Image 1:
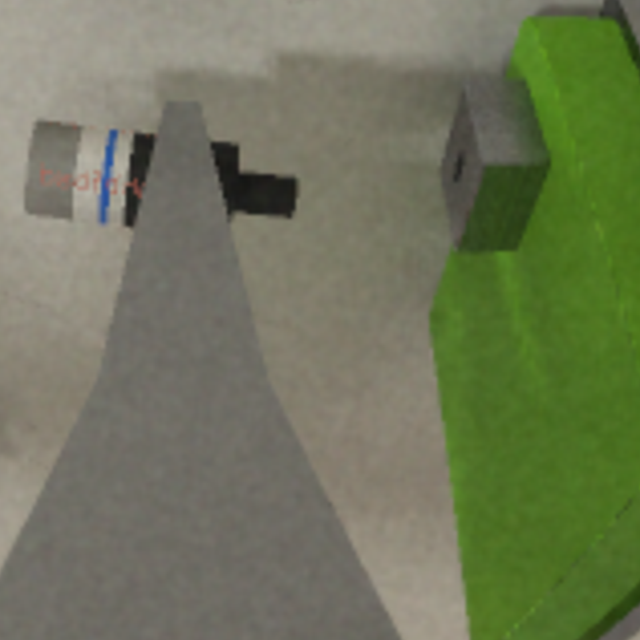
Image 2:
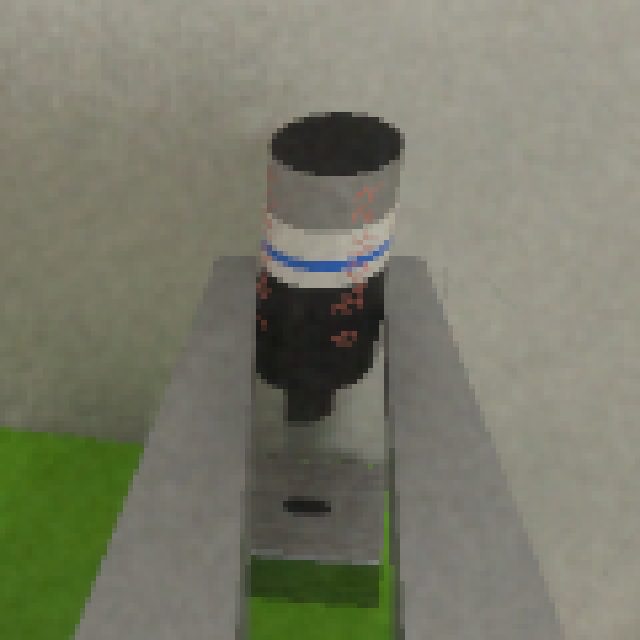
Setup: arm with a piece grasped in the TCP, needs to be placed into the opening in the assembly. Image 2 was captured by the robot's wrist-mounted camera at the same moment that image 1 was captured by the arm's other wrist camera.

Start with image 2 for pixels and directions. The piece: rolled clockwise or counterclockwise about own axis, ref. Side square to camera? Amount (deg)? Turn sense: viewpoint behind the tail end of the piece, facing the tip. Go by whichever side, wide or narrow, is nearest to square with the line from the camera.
Can't tell exactly from this view: probably between 0 deg and 35 deg counterclockwise. I'd look again from closer, or from another side.
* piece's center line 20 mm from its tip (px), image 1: [134, 180]
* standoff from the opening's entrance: 21.7 mm
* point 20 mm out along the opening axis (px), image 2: [310, 387]
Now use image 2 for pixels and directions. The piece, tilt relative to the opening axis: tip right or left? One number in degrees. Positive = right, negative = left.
-3
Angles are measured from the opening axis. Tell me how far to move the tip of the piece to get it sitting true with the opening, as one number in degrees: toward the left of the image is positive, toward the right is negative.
-3°
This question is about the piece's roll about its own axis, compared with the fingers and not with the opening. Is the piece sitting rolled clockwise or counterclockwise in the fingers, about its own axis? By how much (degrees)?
Can't tell exactly from this view: somewhere between 16 deg counterclockwise and 48 deg counterclockwise. A closer look or another angle would help.
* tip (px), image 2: [308, 415]
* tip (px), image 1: [295, 197]
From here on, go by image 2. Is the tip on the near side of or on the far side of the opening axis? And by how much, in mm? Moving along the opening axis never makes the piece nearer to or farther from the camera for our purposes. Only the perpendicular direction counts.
5.6 mm to the near side
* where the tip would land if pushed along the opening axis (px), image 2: [304, 545]
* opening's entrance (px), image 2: [306, 506]
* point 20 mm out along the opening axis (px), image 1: [306, 166]
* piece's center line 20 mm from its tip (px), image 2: [325, 259]
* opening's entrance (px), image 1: [459, 167]
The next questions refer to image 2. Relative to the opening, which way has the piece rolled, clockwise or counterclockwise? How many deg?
Unclear from this view: somewhere between 3 deg counterclockwise and 36 deg counterclockwise. A closer look or another angle would help.
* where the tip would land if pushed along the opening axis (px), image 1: [466, 198]
